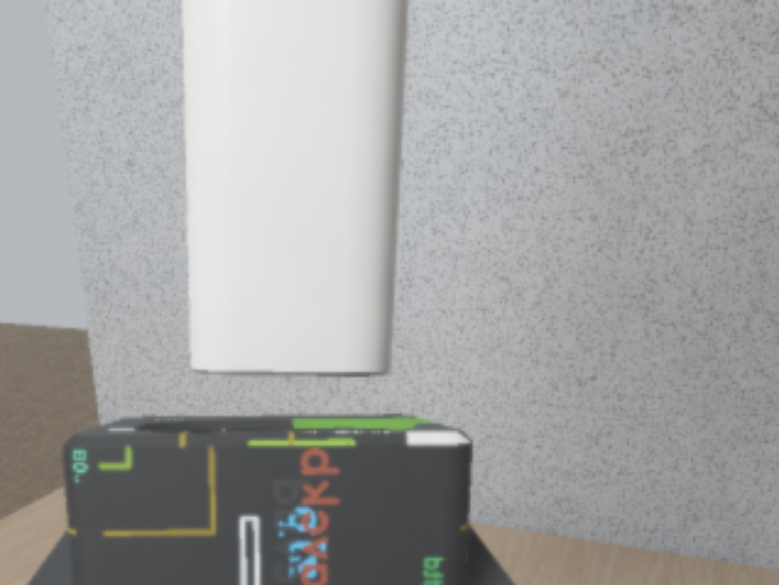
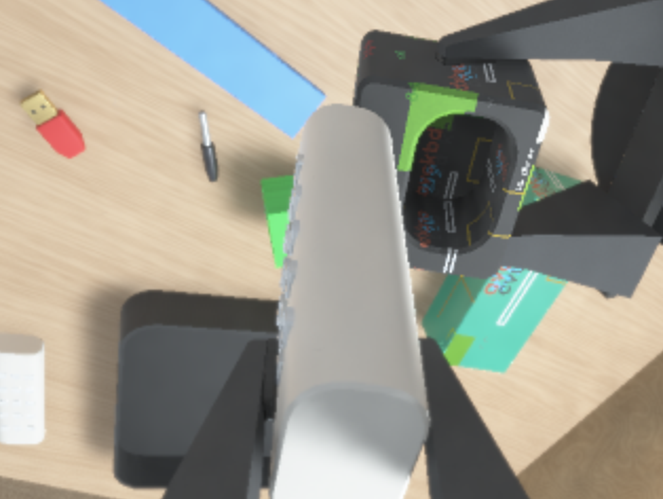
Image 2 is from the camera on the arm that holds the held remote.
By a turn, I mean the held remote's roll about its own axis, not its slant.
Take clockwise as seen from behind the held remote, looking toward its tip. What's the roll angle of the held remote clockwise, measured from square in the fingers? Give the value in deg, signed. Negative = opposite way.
12
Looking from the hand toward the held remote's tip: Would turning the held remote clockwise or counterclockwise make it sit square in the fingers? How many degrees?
Counterclockwise, 12°
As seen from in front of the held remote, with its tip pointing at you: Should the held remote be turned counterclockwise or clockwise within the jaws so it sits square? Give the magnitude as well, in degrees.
Clockwise, 12°
